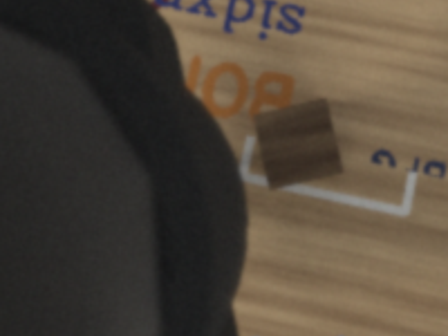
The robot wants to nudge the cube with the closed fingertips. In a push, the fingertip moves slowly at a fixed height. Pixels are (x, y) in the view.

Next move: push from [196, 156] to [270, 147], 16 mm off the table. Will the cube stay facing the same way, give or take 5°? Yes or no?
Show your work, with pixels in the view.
In the view, it goes mostly right.
The center of mass is at [297, 144].
The push's line passes through the center of mass.
Pushing right, through the center of mass, slides it with almost no turn.
Answer: Yes
